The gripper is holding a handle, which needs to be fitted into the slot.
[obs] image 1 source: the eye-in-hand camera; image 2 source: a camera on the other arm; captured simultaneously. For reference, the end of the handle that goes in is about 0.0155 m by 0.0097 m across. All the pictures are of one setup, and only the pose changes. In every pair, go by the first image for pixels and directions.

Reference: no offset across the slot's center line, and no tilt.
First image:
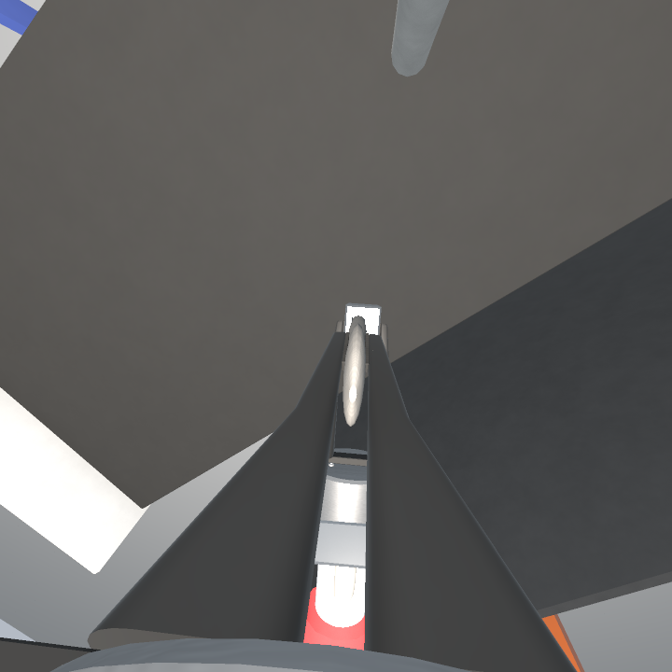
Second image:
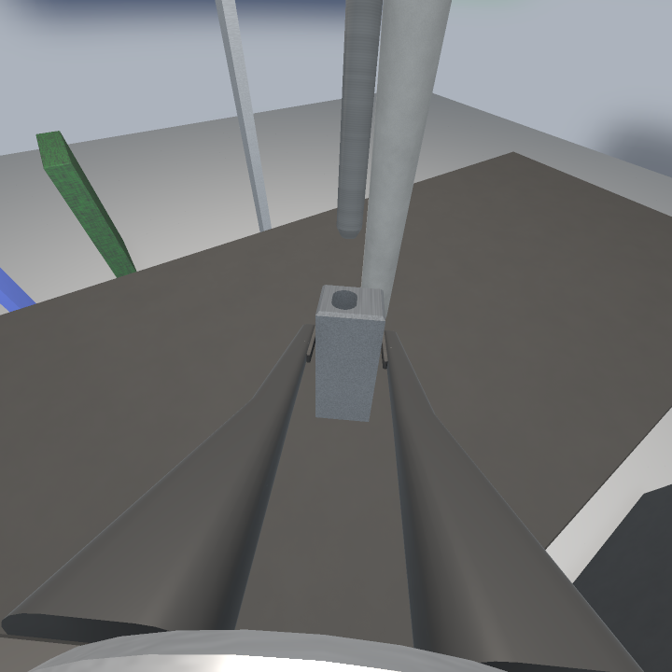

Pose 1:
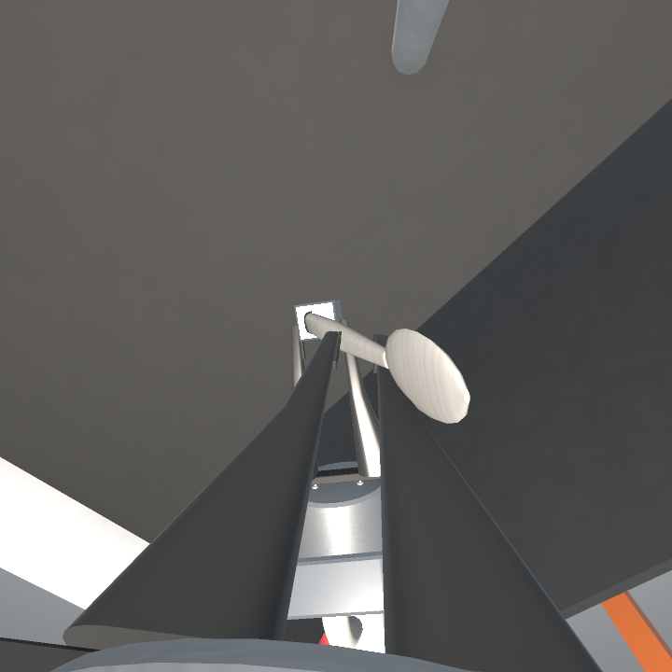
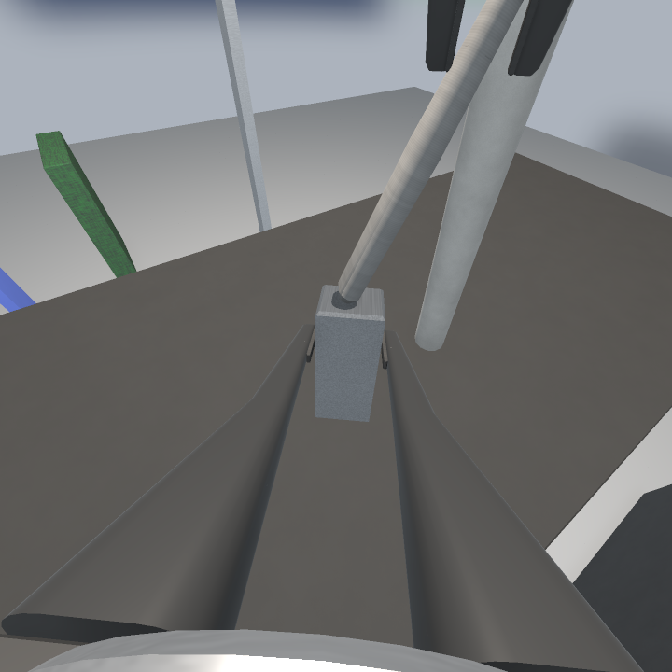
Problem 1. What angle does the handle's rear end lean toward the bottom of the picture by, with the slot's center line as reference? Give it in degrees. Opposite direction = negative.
+1
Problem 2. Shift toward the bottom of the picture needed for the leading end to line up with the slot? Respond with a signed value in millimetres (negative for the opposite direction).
0
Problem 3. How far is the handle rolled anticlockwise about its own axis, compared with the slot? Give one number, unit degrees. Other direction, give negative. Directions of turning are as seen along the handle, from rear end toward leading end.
+8
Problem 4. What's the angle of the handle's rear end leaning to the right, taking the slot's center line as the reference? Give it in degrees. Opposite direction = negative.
+21

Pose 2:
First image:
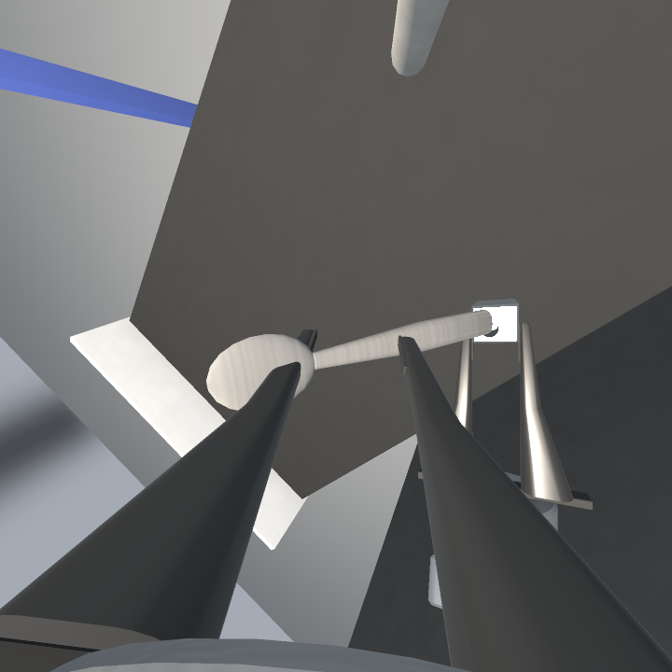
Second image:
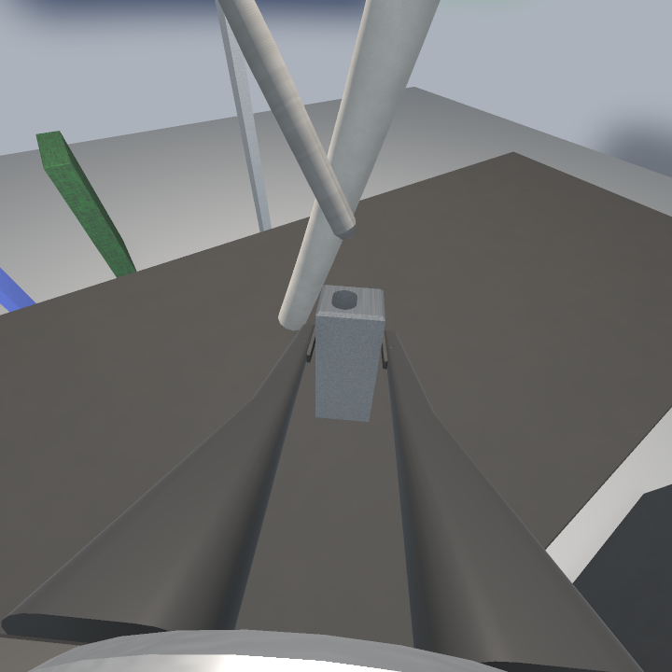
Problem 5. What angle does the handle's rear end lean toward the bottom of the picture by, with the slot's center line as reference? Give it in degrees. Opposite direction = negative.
+3
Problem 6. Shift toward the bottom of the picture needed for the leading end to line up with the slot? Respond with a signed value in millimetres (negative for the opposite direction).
+6
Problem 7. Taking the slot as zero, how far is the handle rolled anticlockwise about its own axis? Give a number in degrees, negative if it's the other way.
+5
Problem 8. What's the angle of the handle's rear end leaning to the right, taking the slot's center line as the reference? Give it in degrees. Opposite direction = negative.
-29

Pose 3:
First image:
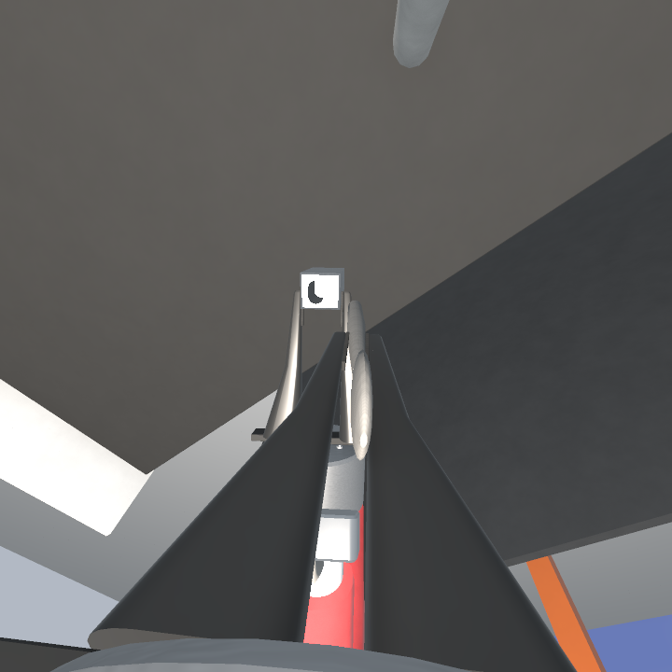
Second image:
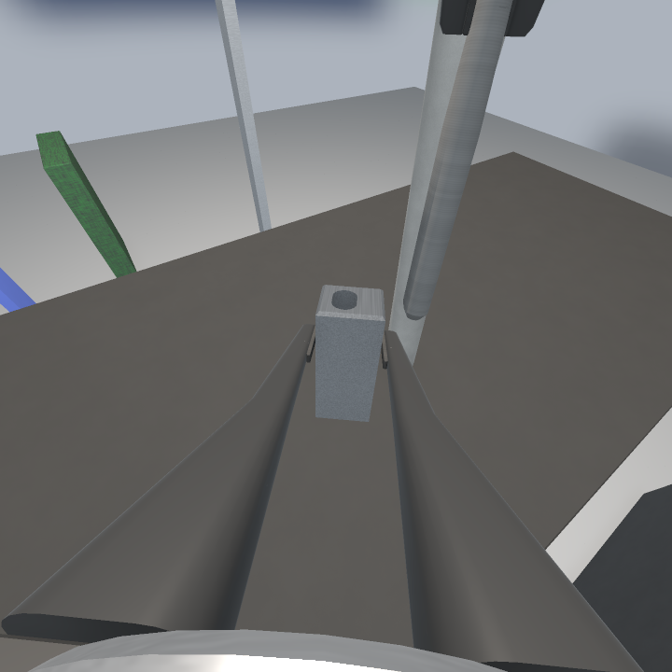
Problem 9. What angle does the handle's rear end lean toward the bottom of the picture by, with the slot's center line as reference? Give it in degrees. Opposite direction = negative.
0
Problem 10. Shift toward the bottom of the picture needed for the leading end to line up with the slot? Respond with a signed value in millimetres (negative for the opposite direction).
-12
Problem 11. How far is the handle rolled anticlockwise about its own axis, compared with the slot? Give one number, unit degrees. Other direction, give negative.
-2
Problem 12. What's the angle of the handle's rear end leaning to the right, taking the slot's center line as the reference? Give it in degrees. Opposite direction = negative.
+1
